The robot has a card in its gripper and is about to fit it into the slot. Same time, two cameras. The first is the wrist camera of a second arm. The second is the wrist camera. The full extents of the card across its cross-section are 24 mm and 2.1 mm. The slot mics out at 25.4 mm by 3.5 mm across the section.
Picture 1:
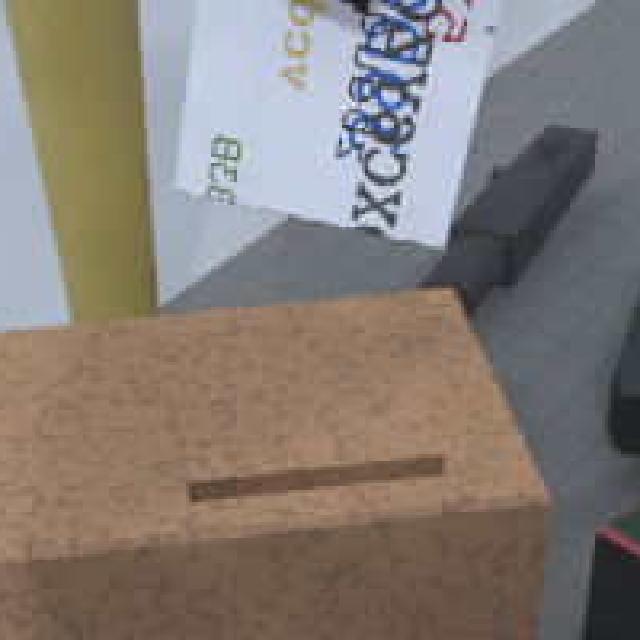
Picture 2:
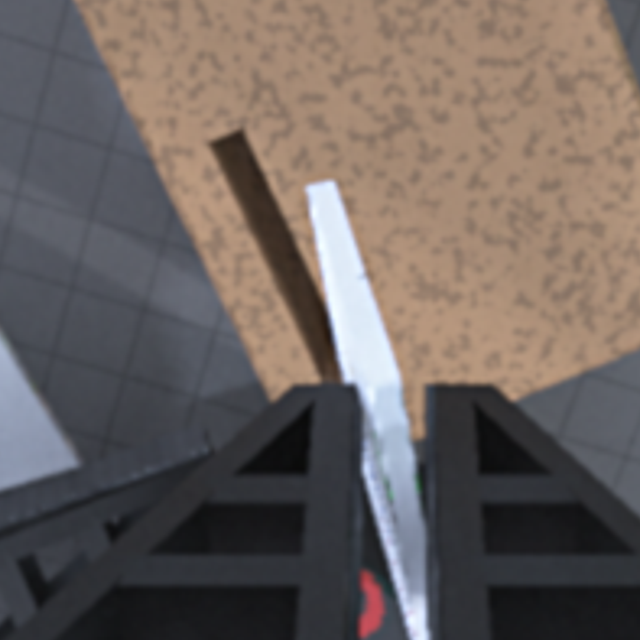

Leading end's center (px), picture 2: (345, 316)
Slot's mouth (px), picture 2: (284, 260)
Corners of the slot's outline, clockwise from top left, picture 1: (186, 482), (444, 454), (451, 474), (189, 502)
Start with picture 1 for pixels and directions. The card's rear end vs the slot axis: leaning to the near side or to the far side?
Far side
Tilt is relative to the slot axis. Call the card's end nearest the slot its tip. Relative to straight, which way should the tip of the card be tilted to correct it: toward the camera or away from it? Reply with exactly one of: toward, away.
away
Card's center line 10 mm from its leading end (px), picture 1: (332, 96)
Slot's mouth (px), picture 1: (318, 478)
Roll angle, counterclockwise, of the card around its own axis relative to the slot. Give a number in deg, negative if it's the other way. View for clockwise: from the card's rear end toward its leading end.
-14
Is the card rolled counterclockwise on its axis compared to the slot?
No
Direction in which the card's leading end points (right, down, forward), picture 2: [-0.21, -0.52, 0.83]
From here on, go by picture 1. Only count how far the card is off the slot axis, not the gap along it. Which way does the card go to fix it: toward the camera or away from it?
Toward the camera, 6.4 mm.
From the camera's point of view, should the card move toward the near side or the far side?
Toward the near side.
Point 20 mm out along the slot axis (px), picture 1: (312, 280)
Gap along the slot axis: 22.7 mm
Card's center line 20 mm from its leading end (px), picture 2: (383, 443)
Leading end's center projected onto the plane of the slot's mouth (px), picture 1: (317, 441)
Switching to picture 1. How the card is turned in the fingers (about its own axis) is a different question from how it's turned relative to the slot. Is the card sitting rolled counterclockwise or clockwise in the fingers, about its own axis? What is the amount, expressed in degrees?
Counterclockwise, 9°
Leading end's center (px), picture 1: (310, 217)
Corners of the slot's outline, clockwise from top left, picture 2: (207, 142), (242, 127), (358, 373), (324, 387)
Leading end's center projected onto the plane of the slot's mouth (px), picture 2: (351, 242)
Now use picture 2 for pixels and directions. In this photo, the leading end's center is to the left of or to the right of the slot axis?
Right
